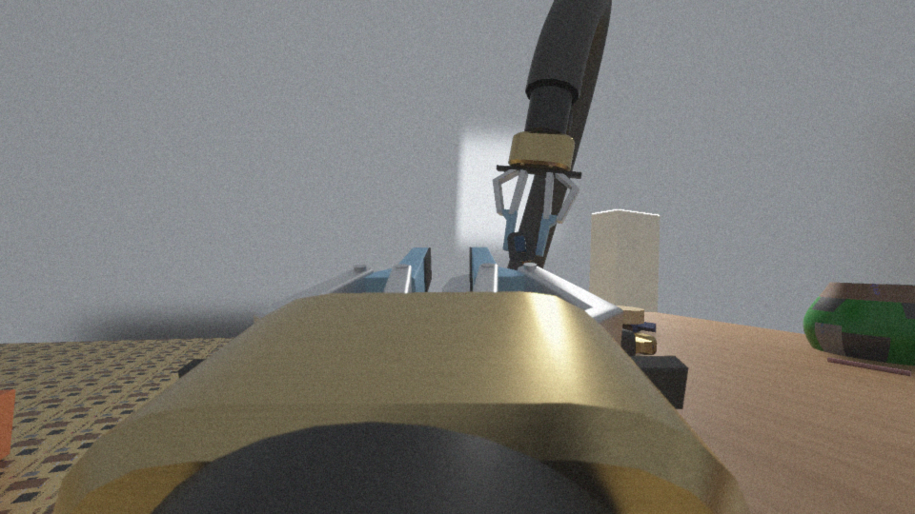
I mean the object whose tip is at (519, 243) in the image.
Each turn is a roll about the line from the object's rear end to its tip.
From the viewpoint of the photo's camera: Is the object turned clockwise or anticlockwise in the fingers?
Anticlockwise
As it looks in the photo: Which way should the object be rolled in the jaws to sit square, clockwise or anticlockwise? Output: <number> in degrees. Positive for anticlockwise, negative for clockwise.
-17
